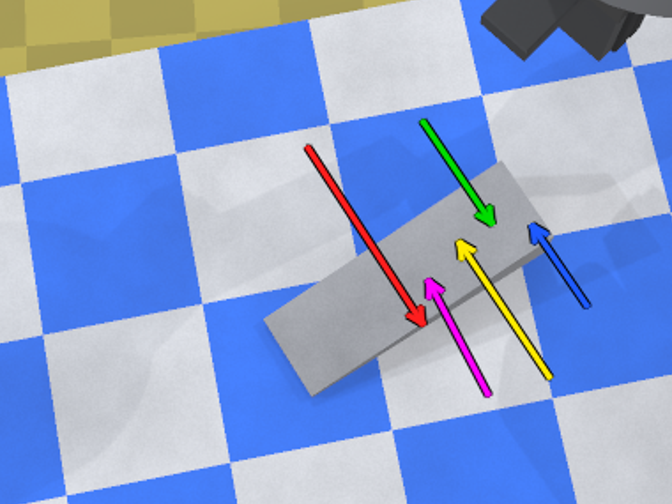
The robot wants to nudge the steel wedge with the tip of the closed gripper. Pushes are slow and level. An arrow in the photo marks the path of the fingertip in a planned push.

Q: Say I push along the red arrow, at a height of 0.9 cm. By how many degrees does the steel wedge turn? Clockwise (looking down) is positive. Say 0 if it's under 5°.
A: -48
